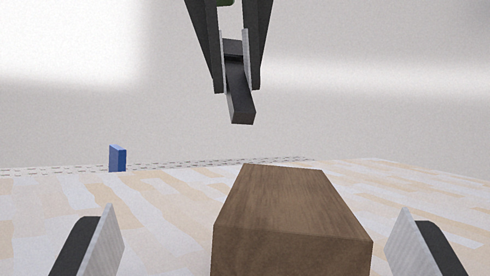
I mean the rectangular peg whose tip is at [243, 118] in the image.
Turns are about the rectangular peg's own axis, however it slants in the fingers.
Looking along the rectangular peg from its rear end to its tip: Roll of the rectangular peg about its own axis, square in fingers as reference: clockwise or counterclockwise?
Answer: counterclockwise
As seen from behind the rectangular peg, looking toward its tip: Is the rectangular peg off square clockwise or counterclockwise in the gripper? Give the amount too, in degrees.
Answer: counterclockwise, 12°
